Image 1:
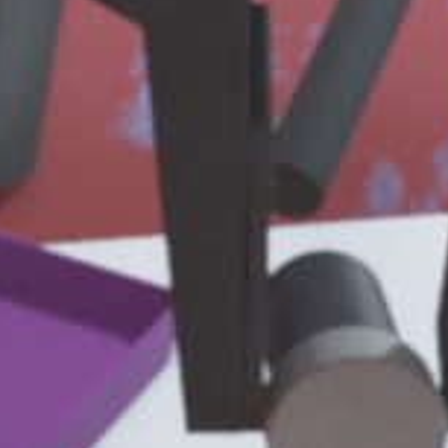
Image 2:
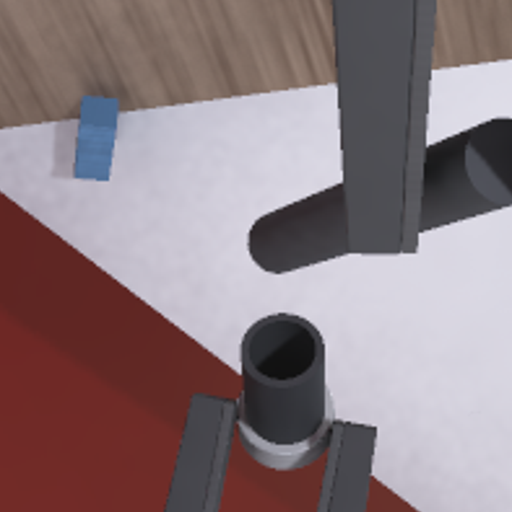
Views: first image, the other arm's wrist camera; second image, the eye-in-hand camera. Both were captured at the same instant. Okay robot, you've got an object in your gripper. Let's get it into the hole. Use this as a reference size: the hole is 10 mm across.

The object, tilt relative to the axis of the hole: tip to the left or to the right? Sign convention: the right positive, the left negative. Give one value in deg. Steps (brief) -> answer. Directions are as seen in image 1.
Tip at [287, 191]
30 mm back along its center line: [362, 27]
If it were straight, that would be at [261, 100]
The difference has a component of 116.0 px to the right
At about 8.21 px/mm, that's 116.0 / 8.21 = 14.1 mm
Its back end leans asin(14.1 / 30) = 28° that way, so its tip points to the left
=> -28
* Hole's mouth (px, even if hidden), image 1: [320, 308]
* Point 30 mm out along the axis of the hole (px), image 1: [286, 190]
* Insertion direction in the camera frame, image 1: [0.08, 0.44, -0.89]
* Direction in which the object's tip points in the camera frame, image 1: [-0.32, 0.70, -0.63]
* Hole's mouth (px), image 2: [282, 349]
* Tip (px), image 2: [277, 242]
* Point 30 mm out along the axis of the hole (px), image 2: [276, 242]
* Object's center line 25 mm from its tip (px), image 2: [338, 221]
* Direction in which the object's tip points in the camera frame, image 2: [-0.32, 0.15, 0.94]
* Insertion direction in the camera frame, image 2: [0.00, 0.57, 0.82]
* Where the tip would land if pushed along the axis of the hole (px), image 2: [282, 349]
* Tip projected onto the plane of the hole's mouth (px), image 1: [321, 308]
